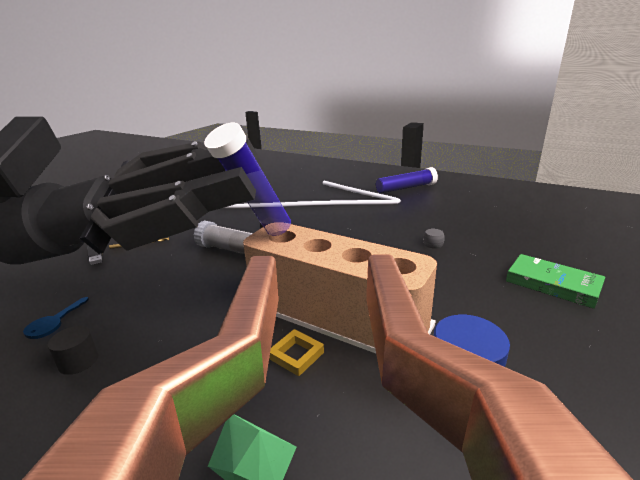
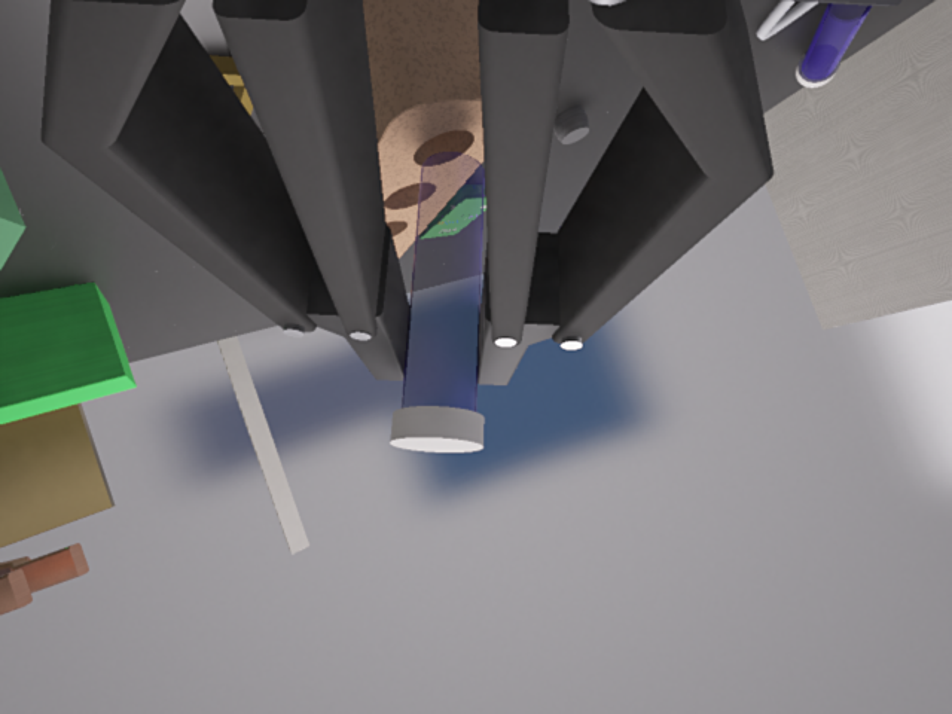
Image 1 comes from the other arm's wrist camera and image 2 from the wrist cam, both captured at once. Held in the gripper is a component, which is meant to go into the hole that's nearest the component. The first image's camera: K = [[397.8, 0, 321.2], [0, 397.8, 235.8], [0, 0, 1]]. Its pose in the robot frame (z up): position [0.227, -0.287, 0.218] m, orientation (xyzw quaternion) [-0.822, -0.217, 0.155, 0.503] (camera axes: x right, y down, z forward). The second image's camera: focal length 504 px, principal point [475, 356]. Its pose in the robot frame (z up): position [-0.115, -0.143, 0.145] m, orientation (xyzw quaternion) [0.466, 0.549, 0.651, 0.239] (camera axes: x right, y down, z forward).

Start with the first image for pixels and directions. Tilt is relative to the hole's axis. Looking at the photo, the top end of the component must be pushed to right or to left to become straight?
right

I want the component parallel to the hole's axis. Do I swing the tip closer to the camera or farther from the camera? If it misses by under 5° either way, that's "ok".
Closer
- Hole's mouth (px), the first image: [282, 236]
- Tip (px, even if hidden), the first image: [279, 226]
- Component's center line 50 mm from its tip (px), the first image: [253, 184]
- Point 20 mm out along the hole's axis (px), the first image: [280, 215]
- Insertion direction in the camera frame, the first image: [0.04, 0.89, 0.45]
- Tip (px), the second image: [453, 171]
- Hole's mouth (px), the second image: [444, 149]
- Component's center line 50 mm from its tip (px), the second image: [445, 299]
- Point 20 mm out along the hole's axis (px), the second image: [463, 200]
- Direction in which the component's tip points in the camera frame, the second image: [0.04, -0.95, 0.32]
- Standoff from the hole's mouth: 10 mm
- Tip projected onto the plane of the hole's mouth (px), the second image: [443, 146]
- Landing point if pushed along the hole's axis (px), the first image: [280, 236]

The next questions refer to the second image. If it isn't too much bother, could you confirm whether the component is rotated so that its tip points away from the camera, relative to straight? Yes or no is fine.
Yes

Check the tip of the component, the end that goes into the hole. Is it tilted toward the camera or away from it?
Away from it
